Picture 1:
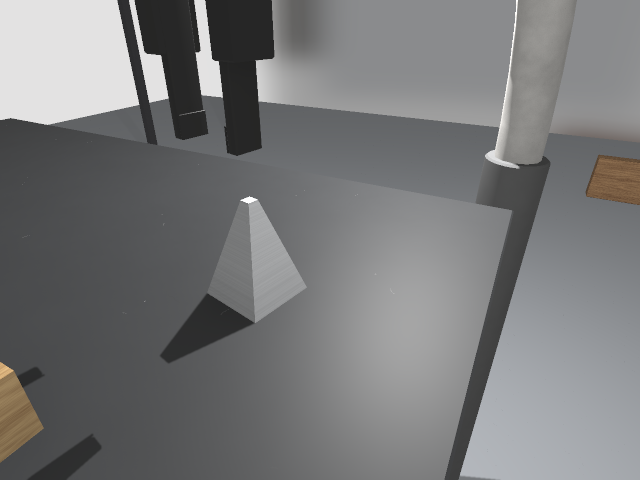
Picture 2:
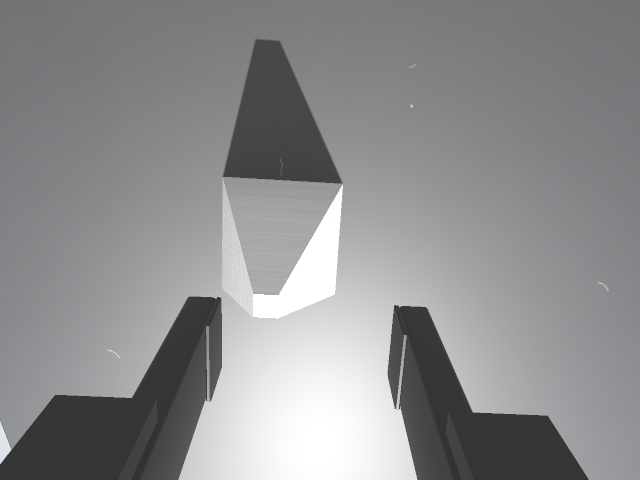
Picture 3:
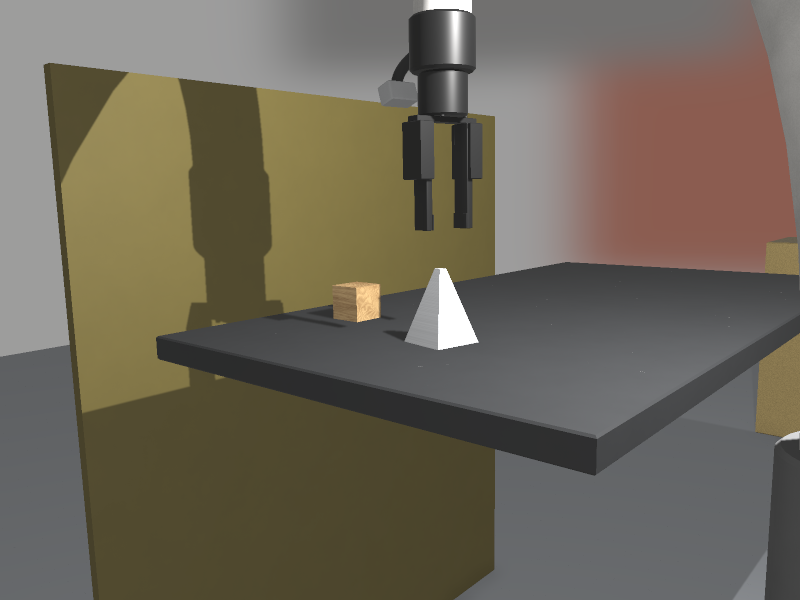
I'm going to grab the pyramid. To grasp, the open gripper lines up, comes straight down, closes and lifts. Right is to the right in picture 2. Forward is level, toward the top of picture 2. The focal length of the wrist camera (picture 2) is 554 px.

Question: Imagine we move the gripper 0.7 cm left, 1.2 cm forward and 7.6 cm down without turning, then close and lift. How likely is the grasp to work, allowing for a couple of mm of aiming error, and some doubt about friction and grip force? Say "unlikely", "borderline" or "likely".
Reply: borderline
